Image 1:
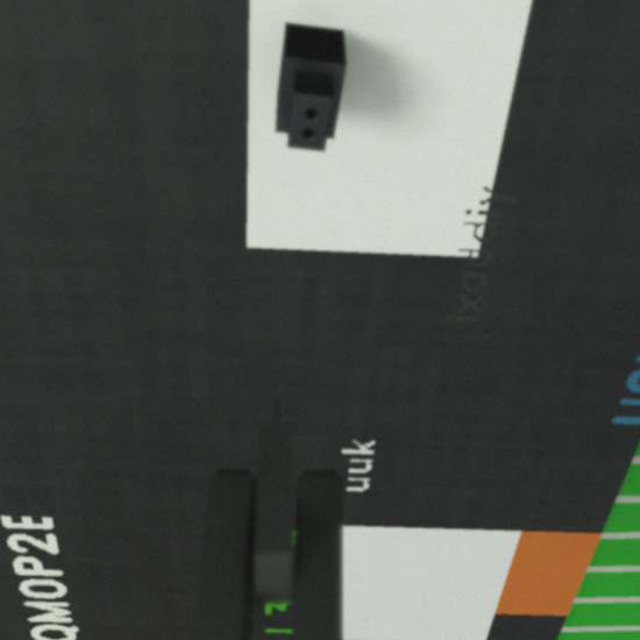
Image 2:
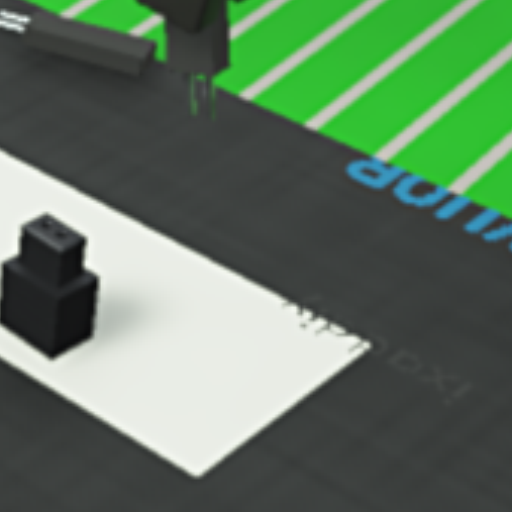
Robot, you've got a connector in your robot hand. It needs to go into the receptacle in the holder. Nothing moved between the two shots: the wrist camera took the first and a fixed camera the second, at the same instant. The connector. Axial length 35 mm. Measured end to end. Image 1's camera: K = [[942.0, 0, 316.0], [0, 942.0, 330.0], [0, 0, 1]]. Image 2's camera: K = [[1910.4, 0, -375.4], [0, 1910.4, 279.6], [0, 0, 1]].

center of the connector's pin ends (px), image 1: (275, 411)
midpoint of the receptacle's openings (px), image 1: (310, 124)
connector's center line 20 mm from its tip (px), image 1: (275, 497)
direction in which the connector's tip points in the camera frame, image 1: [-0.04, -0.49, 0.87]
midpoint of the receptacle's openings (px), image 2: (53, 229)
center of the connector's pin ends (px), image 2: (200, 116)
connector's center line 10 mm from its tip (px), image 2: (197, 54)
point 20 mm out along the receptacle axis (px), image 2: (63, 131)
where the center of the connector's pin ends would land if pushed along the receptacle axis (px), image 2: (172, 311)
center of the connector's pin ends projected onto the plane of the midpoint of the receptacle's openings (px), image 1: (280, 261)
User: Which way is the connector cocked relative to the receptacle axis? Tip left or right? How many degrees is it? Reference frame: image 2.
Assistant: 9.1 deg right
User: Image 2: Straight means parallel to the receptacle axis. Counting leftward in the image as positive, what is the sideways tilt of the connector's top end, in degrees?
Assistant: 9.1°
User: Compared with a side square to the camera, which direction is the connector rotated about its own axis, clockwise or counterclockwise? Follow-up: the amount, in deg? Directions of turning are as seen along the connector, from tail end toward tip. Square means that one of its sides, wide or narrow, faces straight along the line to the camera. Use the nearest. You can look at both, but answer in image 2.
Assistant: Can't tell exactly from this view: probably between 69.0 deg clockwise and 27.0 deg clockwise. A closer look or another angle would help.
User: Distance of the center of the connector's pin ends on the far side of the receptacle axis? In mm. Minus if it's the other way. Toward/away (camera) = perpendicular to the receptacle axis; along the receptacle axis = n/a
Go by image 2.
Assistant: -19.1
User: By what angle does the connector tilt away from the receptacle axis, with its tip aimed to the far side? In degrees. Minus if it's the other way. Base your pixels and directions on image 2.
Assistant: -7.7
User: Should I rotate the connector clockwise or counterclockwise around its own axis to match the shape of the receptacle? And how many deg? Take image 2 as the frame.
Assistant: 7.8 deg clockwise
